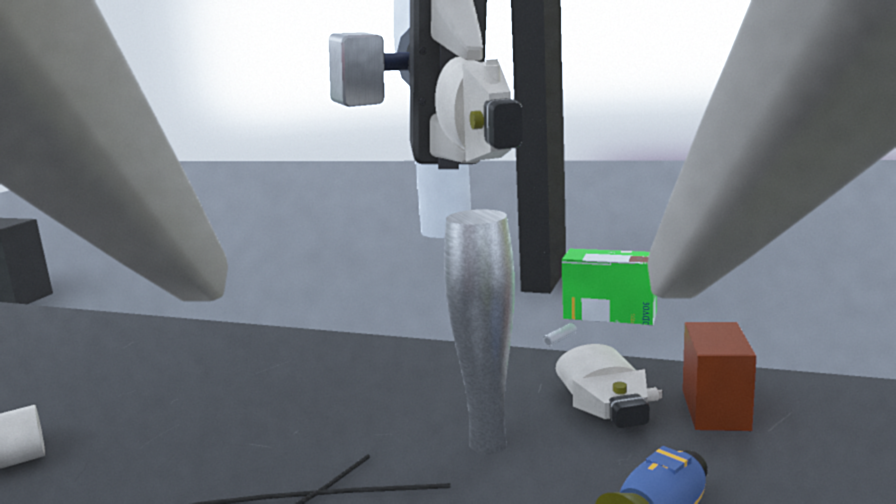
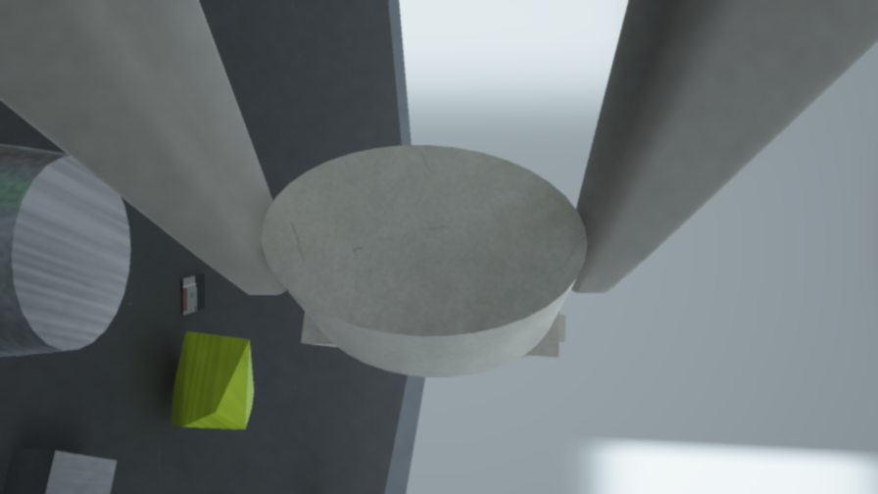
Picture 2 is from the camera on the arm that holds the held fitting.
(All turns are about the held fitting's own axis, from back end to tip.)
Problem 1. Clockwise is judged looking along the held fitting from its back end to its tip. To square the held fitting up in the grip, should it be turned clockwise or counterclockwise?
counterclockwise
